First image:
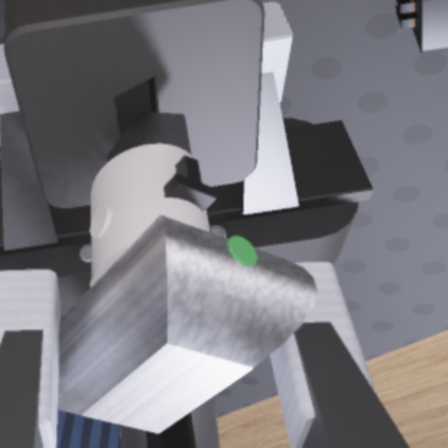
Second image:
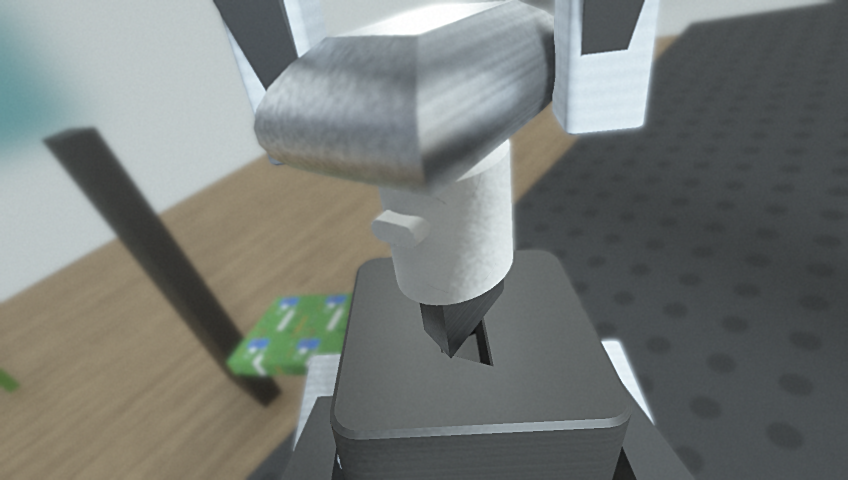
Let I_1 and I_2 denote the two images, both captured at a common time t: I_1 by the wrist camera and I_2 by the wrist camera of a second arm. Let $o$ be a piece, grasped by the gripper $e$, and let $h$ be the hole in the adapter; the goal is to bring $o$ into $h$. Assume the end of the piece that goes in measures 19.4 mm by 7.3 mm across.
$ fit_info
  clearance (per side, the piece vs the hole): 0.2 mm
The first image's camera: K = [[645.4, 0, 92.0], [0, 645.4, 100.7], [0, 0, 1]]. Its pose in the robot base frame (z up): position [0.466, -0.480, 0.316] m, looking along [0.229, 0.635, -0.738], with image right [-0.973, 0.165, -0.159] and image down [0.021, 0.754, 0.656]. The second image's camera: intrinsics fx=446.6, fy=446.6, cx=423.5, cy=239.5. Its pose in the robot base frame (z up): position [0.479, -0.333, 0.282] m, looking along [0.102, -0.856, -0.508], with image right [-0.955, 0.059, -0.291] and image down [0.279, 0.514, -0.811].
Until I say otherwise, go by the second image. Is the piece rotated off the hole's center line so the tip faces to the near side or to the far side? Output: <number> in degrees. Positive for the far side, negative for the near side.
1.4

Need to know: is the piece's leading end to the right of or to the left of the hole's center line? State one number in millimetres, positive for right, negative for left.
0.0

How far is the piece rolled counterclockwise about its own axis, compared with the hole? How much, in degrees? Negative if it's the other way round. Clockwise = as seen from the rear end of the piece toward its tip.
-35.9

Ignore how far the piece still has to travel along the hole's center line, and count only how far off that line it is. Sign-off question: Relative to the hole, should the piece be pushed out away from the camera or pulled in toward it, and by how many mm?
Out away from the camera, 1.6 mm

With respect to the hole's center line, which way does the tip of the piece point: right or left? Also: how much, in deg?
4.7° right

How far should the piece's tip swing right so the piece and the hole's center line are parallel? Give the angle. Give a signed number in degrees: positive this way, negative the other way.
-4.7

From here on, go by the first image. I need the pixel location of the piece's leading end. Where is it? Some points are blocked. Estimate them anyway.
(140, 138)

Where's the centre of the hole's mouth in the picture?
(138, 121)

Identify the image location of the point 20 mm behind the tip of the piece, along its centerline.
(147, 222)

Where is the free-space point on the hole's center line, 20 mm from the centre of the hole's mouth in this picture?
(154, 199)

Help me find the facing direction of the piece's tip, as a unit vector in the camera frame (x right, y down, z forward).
[-0.01, -0.65, 0.76]

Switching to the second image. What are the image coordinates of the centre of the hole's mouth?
(461, 324)

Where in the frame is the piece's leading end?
(461, 317)

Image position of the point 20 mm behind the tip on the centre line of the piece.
(450, 221)

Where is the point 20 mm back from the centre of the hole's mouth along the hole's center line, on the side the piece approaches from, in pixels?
(461, 230)

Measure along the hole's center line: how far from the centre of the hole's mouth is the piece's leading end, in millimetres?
3.1 mm

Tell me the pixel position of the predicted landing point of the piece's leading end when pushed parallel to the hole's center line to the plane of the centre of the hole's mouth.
(461, 330)

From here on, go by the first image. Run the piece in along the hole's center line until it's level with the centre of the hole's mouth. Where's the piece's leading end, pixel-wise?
(138, 128)
